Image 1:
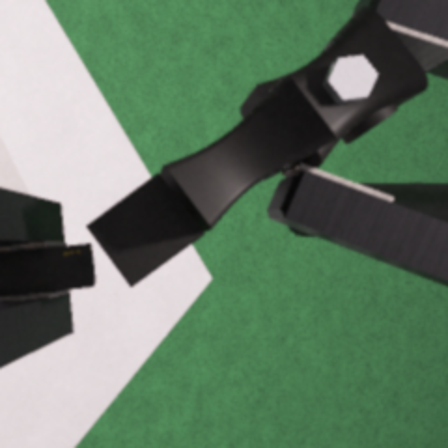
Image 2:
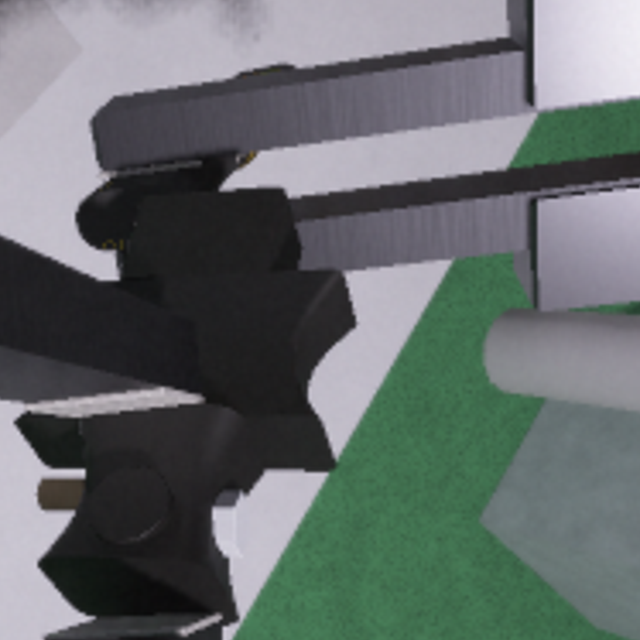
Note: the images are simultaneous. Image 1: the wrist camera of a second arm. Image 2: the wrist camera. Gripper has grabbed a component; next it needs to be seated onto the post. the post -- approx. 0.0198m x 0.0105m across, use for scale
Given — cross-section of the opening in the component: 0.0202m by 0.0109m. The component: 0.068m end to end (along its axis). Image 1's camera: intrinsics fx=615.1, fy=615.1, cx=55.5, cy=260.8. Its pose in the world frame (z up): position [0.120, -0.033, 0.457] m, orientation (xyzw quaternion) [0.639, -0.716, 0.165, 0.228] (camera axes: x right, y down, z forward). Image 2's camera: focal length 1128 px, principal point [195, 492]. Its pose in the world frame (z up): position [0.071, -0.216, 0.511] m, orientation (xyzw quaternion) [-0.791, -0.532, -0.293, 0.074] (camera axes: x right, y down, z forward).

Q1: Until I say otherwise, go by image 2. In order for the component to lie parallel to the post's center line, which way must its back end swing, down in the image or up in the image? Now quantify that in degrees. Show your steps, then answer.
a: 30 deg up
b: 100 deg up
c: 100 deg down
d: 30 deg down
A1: Leading end at [222, 223]
50 mm back along its center line: [164, 478]
If it were straight, that would be at [126, 334]
The difference has a component of 161.9 px down in the image
At about 6.51 px/mm, that's 161.9 / 6.51 = 24.9 mm
Its back end leans asin(24.9 / 50) = 30° that way, so its leading end points up in the image
So: a

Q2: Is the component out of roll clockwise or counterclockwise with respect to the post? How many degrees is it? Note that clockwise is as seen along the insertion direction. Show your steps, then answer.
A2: Across its leading end, its midline runs from [153, 227] to [294, 218]
Matched to the post, that would run from [155, 231] to [293, 214]
So it's rolled about 4° clockwise
So: 4 deg clockwise

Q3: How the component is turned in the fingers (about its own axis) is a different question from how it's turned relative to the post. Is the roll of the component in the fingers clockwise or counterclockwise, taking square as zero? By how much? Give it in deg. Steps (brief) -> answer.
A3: Across its leading end, its midline runs from [153, 227] to [294, 218]
Square in the fingers, that would run from [158, 237] to [290, 208]
So it's rolled about 11° clockwise
So: 11 deg clockwise

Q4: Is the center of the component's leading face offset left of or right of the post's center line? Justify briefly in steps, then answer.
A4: Leading end at [222, 223], post at [127, 218]
Gap along the axis ≈ 4.9 mm
Pushed straight on, it lands at [229, 215]
Its miss has a component of 102.6 px right
Scale that way ≈ 5.56 px/mm
Offset = 102.6 / 5.56 = 18.5 mm
So: Right
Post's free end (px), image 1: [92, 264]
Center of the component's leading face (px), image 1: [108, 258]
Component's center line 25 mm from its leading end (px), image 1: [203, 188]
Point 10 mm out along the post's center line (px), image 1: [132, 259]
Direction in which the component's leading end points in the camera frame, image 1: [-0.80, 0.59, 0.07]
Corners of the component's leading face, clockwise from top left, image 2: [139, 195], [284, 183], [303, 250], [166, 258]
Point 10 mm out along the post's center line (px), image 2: [108, 235]
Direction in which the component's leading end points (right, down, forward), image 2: [0.18, -0.86, 0.48]
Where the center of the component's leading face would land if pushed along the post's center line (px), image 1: [86, 260]

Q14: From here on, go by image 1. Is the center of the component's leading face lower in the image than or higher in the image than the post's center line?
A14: Higher

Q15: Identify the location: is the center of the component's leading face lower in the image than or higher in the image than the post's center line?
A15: Higher
